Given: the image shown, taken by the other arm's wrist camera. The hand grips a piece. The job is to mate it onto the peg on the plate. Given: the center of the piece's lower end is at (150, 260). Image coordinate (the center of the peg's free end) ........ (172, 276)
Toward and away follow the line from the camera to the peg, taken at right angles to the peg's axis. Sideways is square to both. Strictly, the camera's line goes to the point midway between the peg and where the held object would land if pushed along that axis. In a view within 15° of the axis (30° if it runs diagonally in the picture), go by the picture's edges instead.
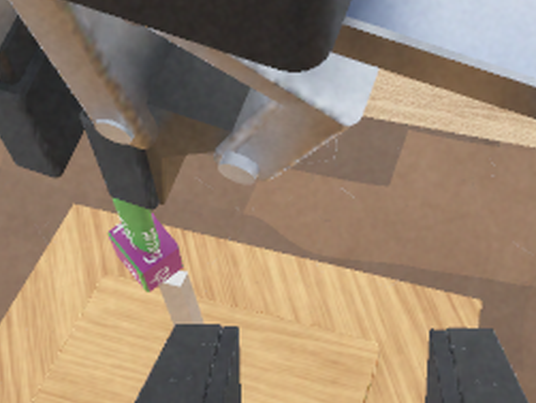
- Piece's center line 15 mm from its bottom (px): (141, 234)
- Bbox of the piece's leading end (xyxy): [115, 227, 184, 294]
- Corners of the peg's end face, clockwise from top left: (163, 266), (187, 272), (180, 286), (156, 280)
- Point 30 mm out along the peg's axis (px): (141, 189)
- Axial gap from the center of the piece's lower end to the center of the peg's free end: 12.8 mm
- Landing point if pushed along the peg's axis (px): (162, 294)

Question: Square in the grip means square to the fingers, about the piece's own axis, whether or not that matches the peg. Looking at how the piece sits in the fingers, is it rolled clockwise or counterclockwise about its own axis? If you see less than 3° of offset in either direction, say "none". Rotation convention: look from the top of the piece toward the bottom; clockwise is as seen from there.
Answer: Clockwise

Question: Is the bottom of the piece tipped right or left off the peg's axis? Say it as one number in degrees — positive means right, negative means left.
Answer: -1

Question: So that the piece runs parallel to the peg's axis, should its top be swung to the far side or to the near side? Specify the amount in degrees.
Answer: Far side, 17°

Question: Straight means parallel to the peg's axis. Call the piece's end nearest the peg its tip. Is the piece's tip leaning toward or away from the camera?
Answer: It's leaning away from the camera.

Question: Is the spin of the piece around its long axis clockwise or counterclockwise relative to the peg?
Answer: Clockwise

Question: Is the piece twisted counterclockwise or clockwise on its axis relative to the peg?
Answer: Clockwise

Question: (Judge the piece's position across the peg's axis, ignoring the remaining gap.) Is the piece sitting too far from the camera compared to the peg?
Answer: No

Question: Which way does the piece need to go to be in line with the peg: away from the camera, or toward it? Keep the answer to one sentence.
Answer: It needs to go away from the camera.
